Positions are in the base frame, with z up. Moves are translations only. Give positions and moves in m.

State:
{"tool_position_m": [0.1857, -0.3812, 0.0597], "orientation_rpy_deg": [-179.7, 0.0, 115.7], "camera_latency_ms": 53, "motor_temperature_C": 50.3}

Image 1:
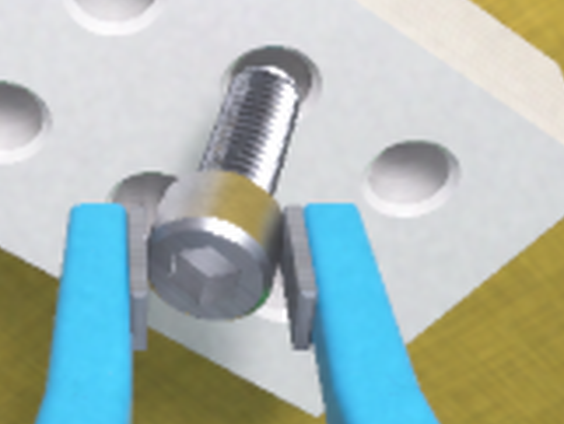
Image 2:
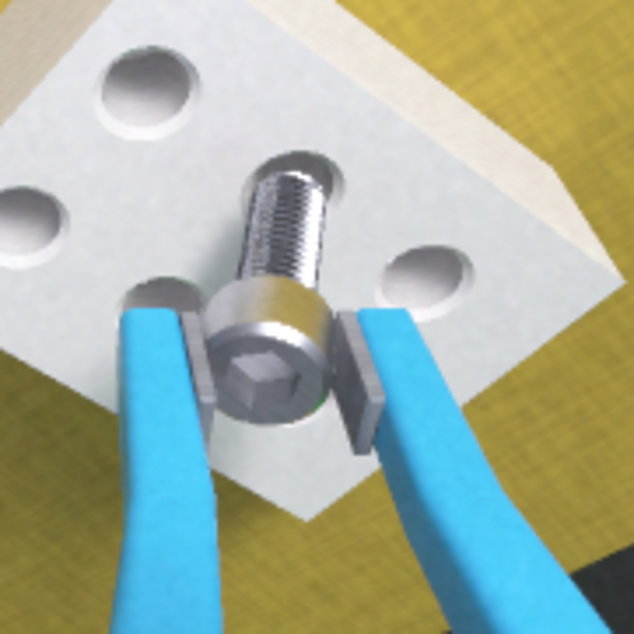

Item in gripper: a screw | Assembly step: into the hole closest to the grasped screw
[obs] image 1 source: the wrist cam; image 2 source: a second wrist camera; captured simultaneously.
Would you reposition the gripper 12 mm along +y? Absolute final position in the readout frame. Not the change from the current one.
[0.1857, -0.3692, 0.0597]
